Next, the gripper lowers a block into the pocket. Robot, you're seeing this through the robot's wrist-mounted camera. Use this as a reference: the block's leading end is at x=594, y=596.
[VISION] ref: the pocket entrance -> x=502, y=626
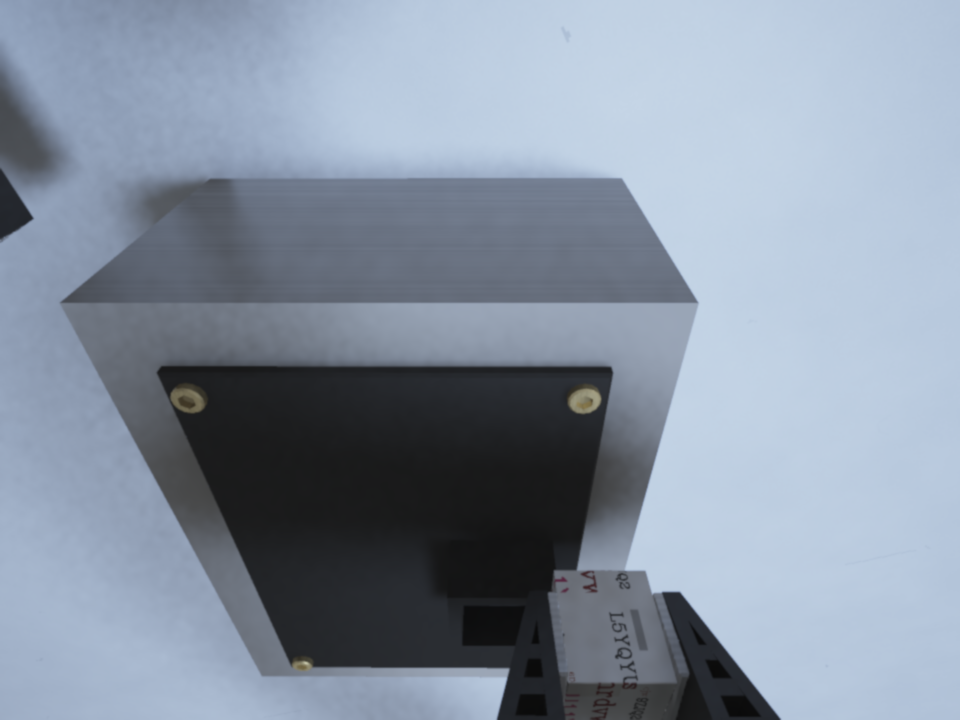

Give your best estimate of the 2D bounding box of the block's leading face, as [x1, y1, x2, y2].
[547, 569, 645, 620]

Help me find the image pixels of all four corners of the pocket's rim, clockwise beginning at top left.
x=460, y=604, x=545, y=605, x=540, y=646, x=462, y=645

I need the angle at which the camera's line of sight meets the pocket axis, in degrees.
63°

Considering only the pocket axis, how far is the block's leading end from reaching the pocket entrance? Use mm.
4 mm

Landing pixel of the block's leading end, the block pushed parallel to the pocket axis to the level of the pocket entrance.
x=591, y=581

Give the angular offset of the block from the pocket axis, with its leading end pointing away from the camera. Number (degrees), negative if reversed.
+2

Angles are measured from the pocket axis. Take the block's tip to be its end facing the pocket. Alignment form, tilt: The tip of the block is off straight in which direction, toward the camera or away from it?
The tip is off straight by 2° away from the camera.

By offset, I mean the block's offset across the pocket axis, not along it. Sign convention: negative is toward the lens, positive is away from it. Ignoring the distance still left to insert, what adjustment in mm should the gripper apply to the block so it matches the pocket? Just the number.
18

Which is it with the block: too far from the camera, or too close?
Too close to the camera, 18 mm.

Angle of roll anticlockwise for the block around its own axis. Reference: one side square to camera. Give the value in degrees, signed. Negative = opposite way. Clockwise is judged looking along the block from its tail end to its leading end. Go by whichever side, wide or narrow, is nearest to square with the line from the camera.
-13

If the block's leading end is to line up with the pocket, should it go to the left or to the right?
Left

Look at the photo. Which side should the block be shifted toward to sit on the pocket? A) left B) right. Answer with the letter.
A

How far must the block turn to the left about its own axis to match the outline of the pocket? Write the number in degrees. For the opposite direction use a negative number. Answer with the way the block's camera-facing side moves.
0
